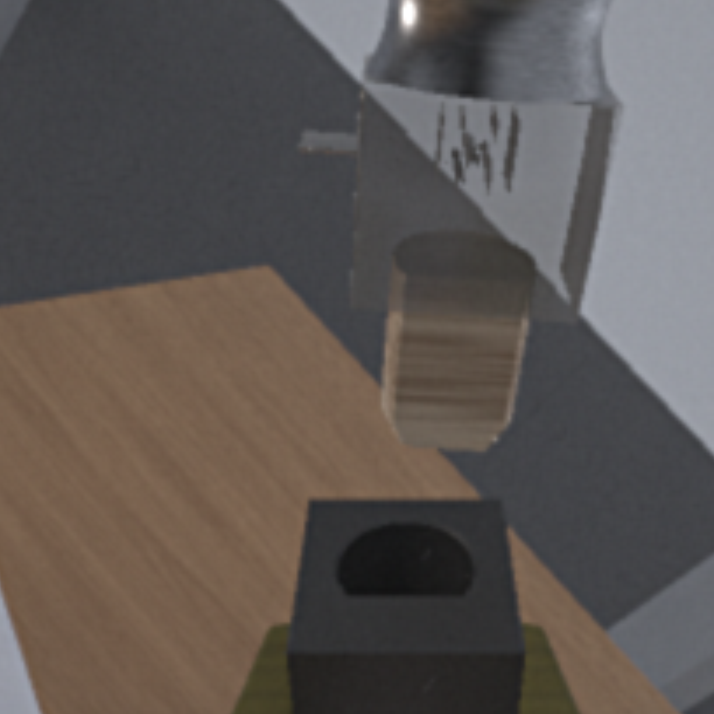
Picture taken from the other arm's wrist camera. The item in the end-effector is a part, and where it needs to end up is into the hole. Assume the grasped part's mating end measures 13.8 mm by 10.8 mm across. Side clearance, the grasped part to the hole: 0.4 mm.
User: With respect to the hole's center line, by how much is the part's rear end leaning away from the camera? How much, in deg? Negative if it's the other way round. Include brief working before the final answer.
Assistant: If it were straight, the part would be seen about 55° from end-on
It's seen about 54° from end-on
Its rear end leans 55 - 54 = 1° towards the camera, so its tip points away from the camera
Final answer: -1

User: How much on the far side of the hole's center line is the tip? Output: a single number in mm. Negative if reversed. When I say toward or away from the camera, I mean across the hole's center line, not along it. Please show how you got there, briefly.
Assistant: Tip at (443, 432), hole at (406, 564)
Gap along the axis ≈ 11.5 mm
Pushed straight in, it lands at (440, 513)
Its miss has a component of 51.6 px away from the camera
Scale that way ≈ 6.06 px/mm
Offset = 51.6 / 6.06 = 8.5 mm
Final answer: 8.5

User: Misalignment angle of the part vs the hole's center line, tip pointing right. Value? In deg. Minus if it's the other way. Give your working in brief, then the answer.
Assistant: Tip at (443, 432)
30 mm back along its center line: (477, 161)
If it were straight, that would be at (451, 156)
The difference has a component of 26.1 px right
At about 11.28 px/mm, that's 26.1 / 11.28 = 2.3 mm
Its rear end leans asin(2.3 / 30) = 4° that way, so its tip points left
Final answer: -4
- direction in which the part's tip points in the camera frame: [-0.08, 0.82, 0.57]
